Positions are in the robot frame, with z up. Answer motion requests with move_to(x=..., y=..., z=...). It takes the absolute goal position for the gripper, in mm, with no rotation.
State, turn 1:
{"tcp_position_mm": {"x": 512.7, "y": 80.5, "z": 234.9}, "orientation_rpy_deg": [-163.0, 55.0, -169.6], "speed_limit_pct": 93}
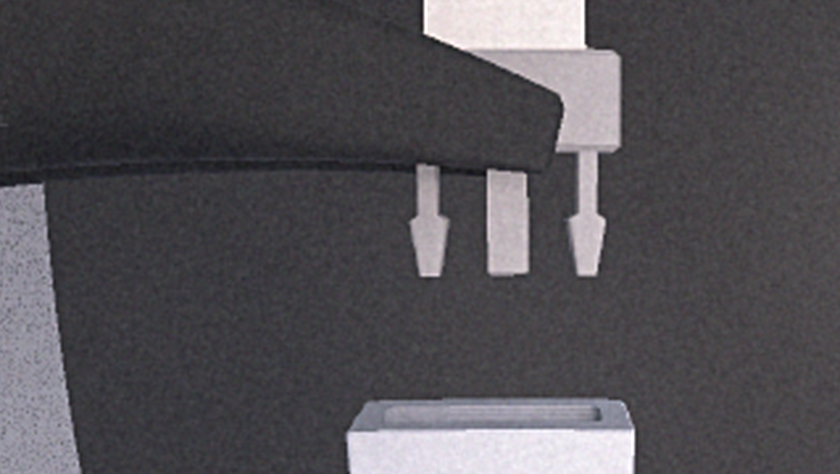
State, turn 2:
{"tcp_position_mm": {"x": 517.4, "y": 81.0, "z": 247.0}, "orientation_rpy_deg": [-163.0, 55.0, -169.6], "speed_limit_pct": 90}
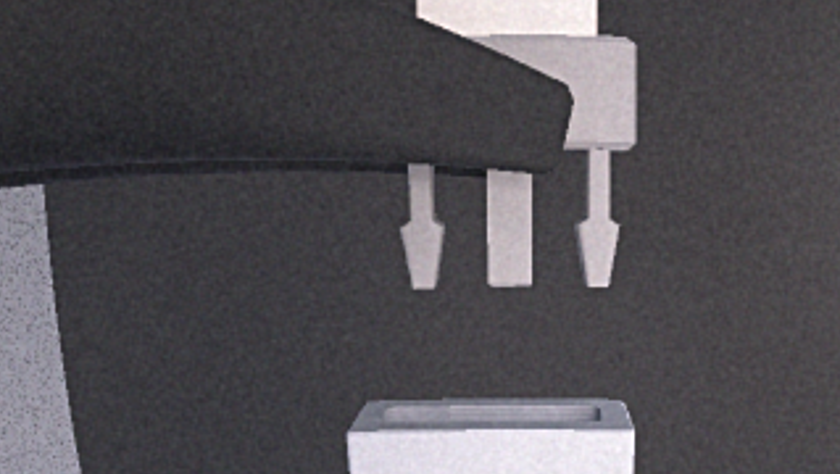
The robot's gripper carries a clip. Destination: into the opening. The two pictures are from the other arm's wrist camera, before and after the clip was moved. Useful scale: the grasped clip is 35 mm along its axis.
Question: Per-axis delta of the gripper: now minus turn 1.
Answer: {"x": 4.7, "y": 0.5, "z": 12.1}
